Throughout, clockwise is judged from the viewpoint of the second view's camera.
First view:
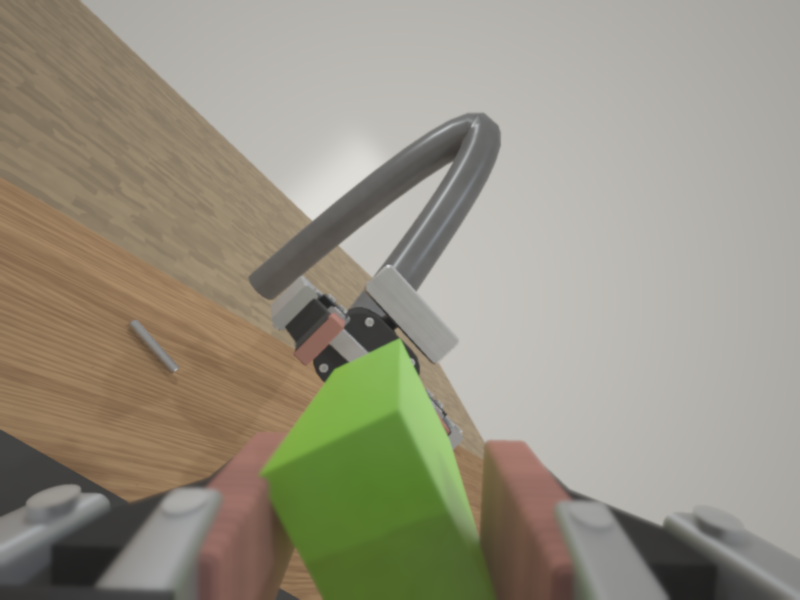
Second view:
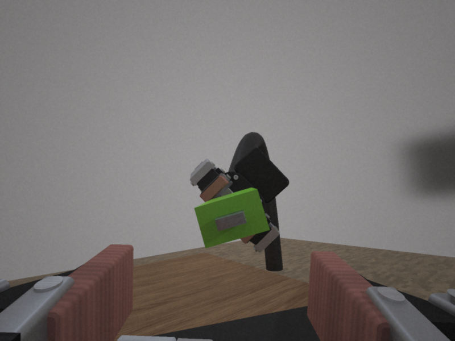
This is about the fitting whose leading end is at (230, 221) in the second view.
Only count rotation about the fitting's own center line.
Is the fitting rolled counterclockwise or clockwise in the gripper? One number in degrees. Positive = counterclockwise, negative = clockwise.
-27.9
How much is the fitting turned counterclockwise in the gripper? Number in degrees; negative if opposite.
-27.9
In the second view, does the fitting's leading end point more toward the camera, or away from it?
toward
